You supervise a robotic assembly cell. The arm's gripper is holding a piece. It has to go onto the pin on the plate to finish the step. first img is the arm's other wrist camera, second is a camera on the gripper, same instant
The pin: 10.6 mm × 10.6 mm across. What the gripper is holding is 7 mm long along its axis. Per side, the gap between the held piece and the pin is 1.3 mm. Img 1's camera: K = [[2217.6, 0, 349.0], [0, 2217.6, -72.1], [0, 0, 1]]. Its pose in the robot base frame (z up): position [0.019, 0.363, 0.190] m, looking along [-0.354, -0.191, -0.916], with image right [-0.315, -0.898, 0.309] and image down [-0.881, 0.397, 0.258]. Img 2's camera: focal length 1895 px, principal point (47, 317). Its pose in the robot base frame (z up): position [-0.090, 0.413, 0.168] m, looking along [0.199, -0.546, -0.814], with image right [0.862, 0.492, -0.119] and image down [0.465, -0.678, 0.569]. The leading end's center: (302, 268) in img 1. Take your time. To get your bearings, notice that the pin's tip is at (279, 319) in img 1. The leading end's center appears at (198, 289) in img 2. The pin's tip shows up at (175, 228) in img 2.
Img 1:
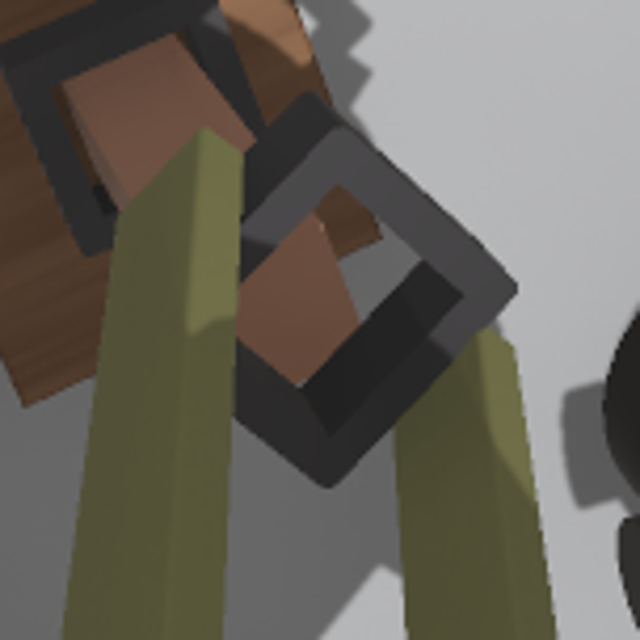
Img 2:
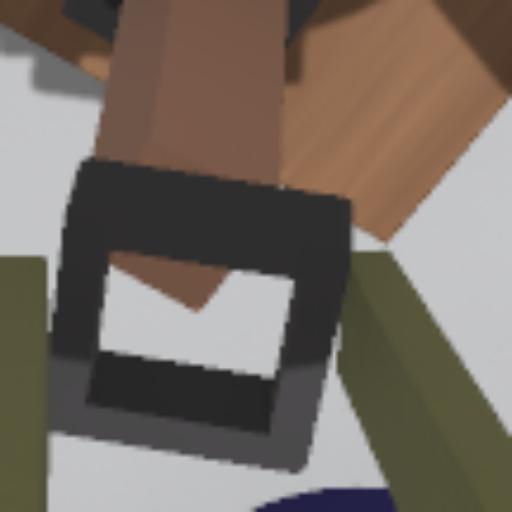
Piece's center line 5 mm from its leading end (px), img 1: (325, 299)
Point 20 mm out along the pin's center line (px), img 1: (370, 456)
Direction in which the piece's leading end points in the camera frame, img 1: [-0.32, -0.29, 0.90]
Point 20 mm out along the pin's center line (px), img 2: (154, 398)
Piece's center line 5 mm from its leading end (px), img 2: (192, 328)
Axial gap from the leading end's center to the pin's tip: 1.4 mm
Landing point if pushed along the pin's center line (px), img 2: (199, 278)
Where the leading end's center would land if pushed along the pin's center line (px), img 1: (296, 259)

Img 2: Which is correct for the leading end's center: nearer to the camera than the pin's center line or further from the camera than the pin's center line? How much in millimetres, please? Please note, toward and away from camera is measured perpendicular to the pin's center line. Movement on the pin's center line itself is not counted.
Further, 4.0 mm

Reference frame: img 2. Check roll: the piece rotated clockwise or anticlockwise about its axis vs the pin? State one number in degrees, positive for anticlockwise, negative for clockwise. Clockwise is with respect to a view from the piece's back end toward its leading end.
25

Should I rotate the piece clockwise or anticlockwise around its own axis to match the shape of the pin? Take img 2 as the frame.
Clockwise

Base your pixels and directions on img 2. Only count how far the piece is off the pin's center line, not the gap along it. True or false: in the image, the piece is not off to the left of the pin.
True

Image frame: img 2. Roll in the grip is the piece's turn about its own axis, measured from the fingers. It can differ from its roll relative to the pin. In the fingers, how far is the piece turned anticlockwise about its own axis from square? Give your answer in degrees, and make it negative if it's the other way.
-6
